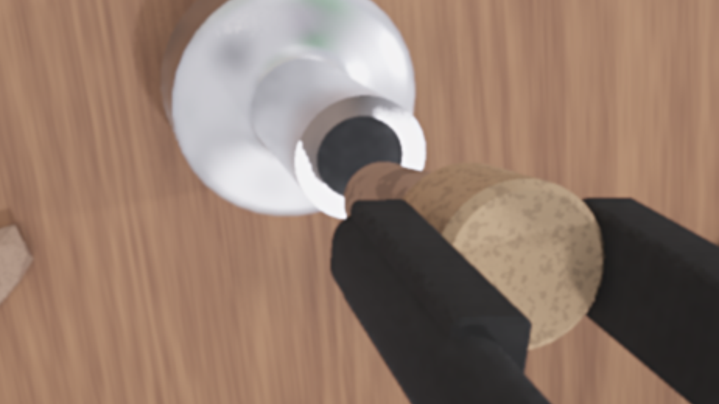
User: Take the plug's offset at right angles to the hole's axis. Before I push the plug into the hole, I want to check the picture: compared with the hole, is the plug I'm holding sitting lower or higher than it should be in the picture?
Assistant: lower
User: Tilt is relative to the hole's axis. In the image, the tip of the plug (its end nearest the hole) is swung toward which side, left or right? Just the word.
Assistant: left
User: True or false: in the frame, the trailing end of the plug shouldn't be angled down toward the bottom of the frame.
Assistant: False
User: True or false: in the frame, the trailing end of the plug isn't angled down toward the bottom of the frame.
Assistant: True
